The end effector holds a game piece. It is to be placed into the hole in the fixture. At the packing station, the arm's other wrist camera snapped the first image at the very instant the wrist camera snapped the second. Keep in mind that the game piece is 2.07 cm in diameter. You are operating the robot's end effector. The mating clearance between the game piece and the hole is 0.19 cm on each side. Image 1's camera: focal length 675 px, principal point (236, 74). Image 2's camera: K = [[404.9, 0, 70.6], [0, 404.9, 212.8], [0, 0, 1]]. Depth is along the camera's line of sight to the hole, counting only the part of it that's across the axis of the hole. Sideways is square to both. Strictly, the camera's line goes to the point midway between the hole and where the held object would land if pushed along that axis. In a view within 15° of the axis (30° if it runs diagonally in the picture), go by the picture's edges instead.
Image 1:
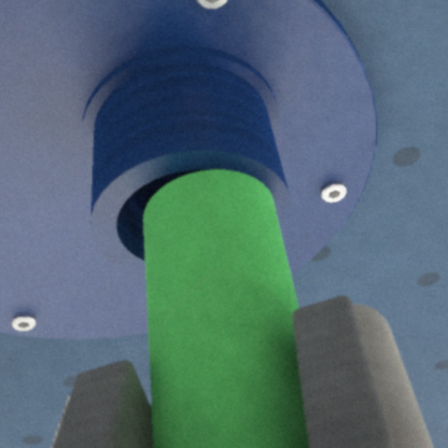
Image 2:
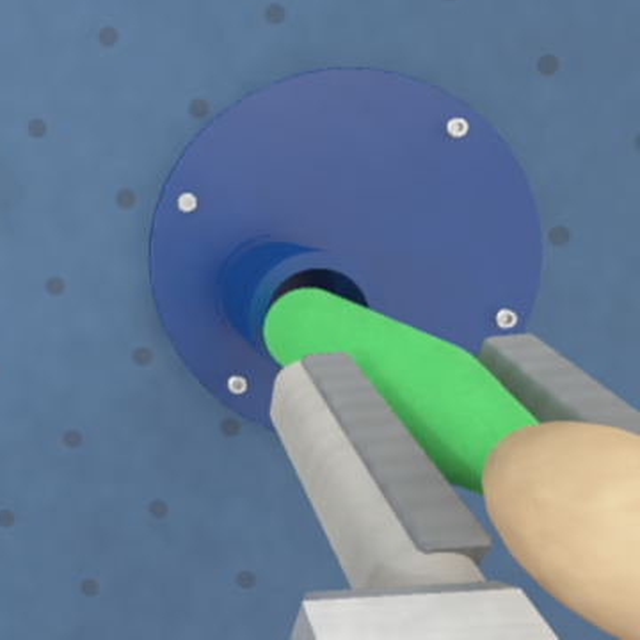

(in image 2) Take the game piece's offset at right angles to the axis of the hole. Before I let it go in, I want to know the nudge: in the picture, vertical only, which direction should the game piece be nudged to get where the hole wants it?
Up
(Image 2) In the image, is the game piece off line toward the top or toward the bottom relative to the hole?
Toward the bottom
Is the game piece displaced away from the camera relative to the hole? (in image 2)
No
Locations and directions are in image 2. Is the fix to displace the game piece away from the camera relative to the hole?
Yes
